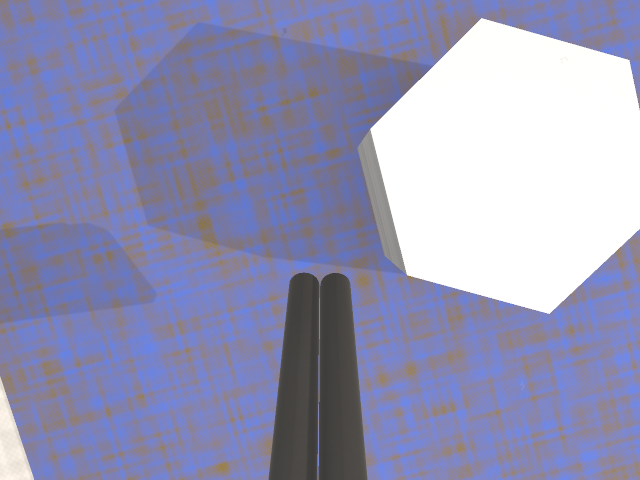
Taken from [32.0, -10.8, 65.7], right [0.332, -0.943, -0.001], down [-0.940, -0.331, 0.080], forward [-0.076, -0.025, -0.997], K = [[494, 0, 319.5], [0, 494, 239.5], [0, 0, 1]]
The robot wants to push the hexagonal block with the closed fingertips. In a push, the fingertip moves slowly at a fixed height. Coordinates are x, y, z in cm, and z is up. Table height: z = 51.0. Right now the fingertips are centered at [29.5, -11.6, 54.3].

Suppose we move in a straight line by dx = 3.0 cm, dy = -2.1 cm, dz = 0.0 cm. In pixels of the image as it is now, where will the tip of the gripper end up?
[447, 218]

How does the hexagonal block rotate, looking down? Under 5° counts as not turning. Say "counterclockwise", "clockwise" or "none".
none

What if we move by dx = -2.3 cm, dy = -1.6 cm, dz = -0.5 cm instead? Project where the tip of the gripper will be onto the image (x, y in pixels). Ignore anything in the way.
[347, 415]

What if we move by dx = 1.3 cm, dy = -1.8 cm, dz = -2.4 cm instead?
[396, 270]

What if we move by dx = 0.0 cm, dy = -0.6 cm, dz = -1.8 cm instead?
[341, 303]
